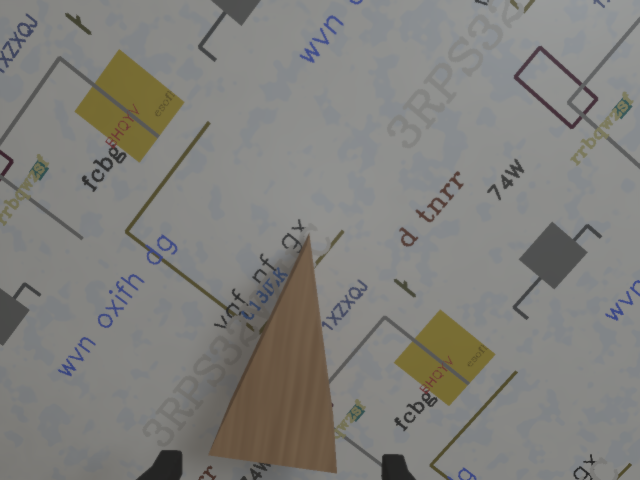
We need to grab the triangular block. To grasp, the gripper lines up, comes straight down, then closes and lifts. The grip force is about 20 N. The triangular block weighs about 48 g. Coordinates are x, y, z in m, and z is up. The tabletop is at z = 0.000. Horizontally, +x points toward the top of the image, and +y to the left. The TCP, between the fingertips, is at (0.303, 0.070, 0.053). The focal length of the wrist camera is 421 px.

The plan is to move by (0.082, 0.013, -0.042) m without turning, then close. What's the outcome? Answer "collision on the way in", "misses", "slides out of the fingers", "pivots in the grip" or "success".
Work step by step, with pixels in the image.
Open fingertips: (175, 211) and (338, 215)
Their height above the table: 0.011 m
Way in: clear.
Between the pads: nothing. They close 0.005 m to the side of it.
Answer: misses
